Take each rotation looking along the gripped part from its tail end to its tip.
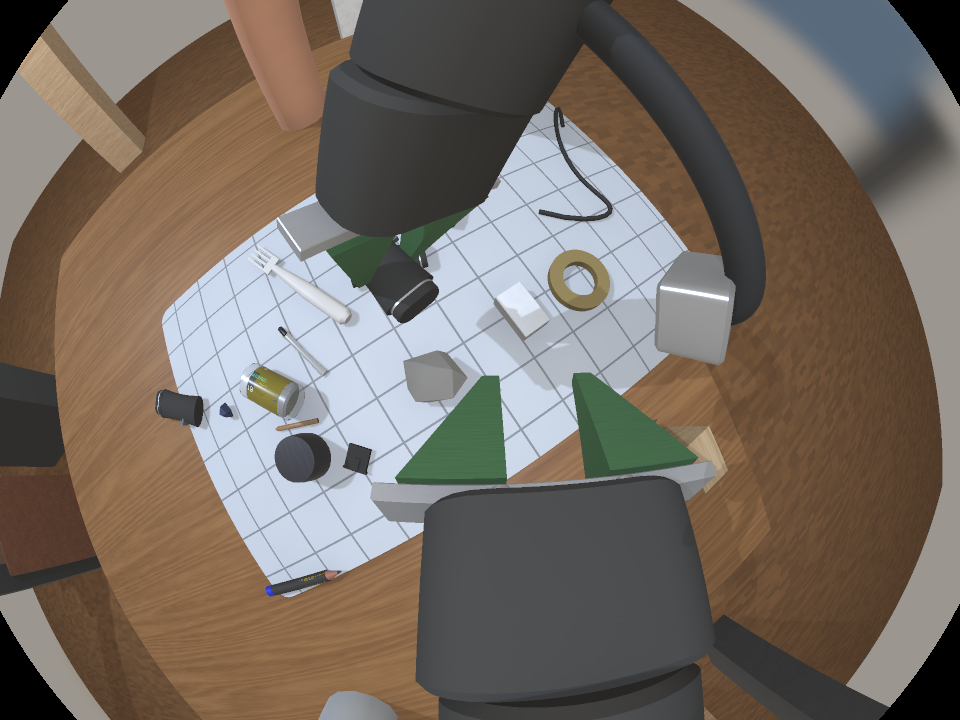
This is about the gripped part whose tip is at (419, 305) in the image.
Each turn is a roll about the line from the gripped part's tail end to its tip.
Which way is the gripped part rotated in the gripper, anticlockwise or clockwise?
clockwise
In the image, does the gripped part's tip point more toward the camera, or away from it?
toward
